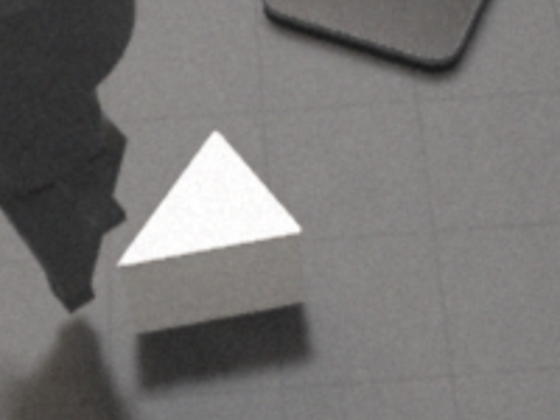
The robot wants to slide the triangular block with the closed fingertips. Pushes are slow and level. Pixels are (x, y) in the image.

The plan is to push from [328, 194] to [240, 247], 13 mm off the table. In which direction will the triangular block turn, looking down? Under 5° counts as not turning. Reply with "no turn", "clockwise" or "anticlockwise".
no turn
